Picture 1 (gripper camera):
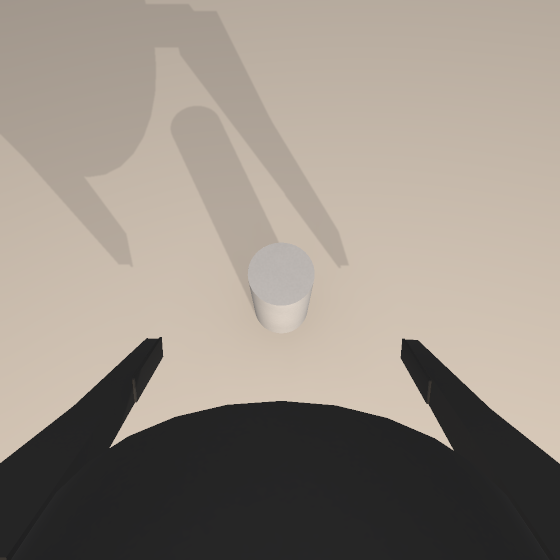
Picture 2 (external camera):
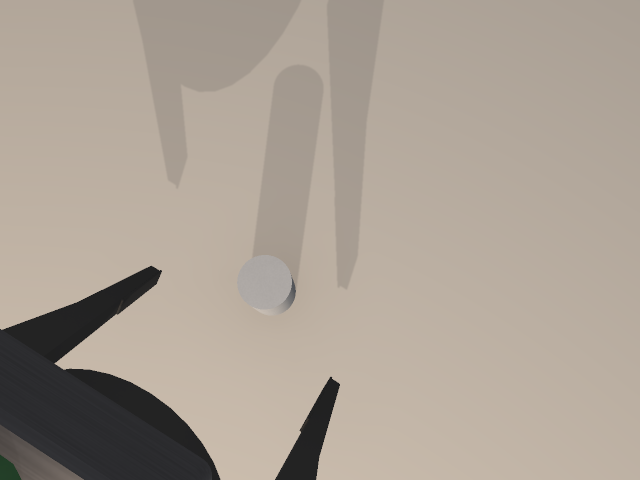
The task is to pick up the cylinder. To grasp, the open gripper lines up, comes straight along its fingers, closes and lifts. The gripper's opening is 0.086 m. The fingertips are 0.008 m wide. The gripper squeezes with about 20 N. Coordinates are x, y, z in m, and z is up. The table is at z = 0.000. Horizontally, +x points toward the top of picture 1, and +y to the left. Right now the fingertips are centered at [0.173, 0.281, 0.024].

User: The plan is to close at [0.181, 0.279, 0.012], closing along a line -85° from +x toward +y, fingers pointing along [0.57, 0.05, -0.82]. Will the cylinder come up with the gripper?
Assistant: No.
